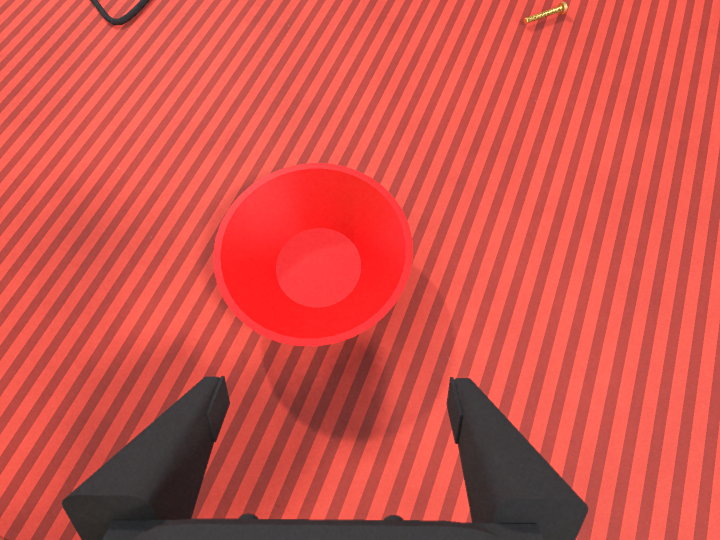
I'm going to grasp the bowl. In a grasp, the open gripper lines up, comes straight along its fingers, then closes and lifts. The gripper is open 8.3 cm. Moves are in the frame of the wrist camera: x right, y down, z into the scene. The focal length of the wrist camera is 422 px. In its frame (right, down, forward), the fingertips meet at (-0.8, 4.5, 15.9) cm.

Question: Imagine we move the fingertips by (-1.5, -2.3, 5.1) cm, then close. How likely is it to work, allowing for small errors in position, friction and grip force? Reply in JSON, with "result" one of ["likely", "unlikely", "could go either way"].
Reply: {"result": "unlikely"}

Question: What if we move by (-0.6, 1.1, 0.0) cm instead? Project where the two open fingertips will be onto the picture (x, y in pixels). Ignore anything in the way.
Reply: (212, 418) and (432, 420)

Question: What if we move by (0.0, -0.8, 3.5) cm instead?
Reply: (251, 351) and (431, 352)

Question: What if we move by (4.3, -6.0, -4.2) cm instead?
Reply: (333, 215) and (634, 215)

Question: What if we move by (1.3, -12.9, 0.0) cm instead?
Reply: (261, 48) and (481, 47)
